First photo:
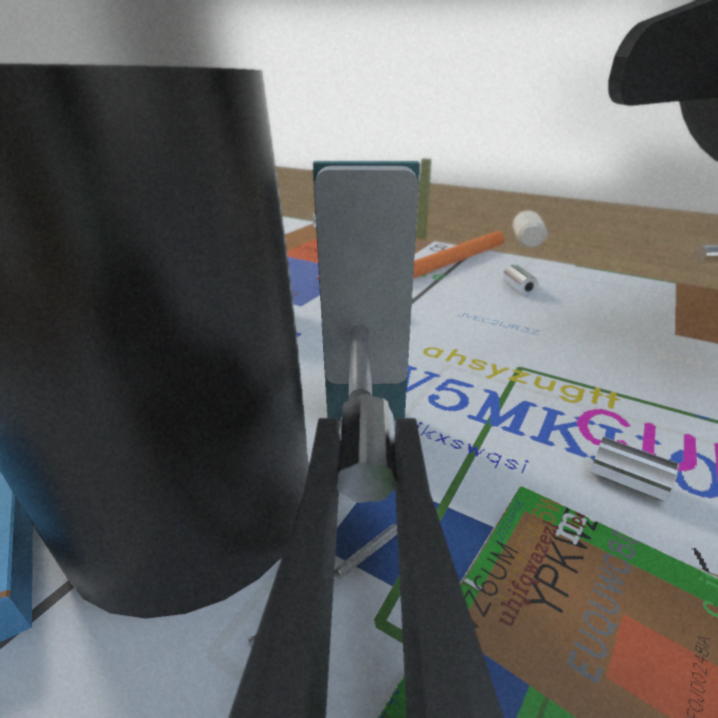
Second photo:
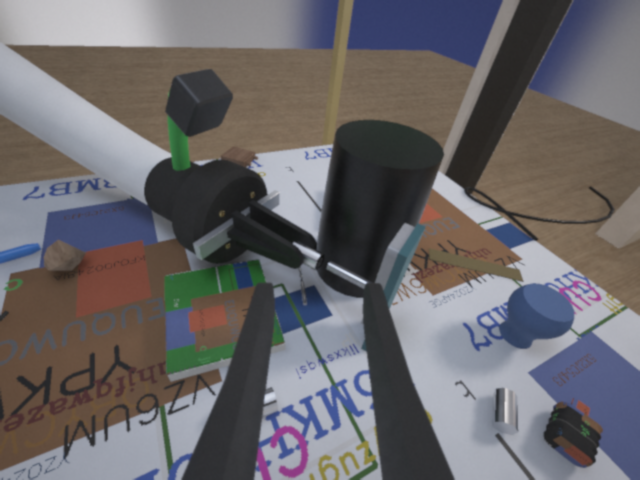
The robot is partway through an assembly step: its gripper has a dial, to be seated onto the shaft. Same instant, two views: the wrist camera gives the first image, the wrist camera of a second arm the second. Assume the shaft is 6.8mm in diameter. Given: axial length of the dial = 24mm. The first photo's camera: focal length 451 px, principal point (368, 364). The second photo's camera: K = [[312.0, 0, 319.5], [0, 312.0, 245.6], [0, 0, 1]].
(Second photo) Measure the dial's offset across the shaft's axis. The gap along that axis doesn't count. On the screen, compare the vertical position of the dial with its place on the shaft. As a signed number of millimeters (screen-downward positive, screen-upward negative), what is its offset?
+1.2 mm
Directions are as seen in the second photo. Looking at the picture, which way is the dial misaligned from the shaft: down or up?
Down
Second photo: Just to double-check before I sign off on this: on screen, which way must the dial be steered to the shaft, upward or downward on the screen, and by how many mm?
Upward, 1.2 mm
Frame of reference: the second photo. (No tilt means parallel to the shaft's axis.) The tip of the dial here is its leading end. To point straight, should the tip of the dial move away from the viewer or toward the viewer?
away
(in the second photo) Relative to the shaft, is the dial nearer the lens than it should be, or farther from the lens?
Nearer
